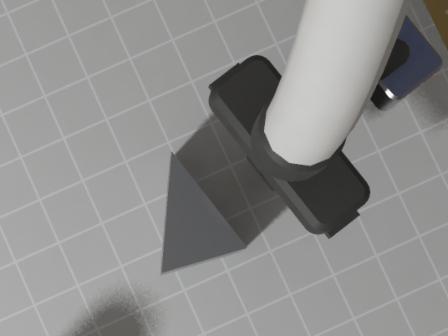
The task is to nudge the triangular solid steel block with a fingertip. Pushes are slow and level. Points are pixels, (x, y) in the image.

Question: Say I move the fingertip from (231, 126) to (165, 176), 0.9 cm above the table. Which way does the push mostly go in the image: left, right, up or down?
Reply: left

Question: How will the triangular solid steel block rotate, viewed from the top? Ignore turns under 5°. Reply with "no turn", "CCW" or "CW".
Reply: CCW
